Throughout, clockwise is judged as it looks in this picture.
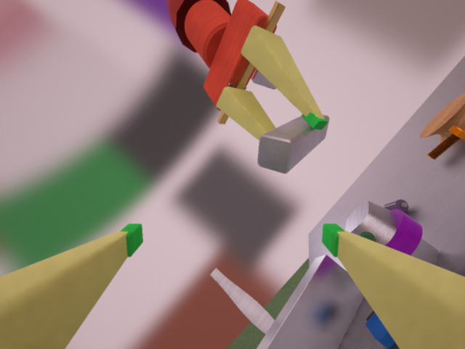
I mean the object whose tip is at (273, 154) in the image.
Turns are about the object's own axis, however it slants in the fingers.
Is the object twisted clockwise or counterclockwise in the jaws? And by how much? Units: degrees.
29 degrees counterclockwise

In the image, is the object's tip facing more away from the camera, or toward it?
toward
